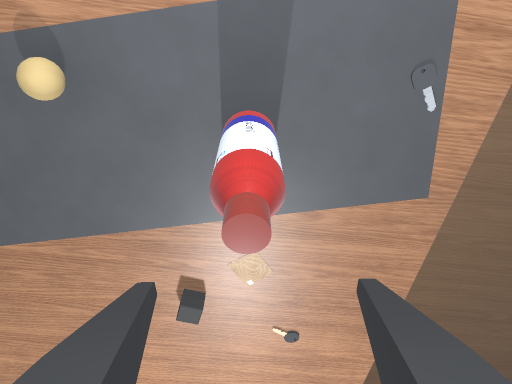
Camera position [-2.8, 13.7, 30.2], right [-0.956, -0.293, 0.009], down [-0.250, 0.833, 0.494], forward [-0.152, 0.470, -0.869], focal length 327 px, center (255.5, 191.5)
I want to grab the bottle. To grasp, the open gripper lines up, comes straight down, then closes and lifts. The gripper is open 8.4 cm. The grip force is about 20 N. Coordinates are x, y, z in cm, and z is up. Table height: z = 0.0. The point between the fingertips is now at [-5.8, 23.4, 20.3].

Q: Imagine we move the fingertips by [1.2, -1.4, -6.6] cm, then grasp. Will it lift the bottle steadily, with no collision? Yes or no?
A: No

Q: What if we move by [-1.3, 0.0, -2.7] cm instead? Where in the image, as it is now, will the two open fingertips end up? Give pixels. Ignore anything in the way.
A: [196, 252] and [366, 249]

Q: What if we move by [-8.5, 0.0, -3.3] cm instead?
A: [328, 274] and [482, 272]

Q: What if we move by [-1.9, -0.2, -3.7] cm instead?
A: [210, 239] and [372, 236]

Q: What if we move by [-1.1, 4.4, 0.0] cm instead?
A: [165, 355] and [338, 352]

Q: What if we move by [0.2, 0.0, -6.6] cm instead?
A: [180, 203] and [322, 201]

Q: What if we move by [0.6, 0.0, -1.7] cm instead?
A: [152, 257] and [335, 254]

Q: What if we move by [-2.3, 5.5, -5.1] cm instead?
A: [199, 295] and [330, 293]
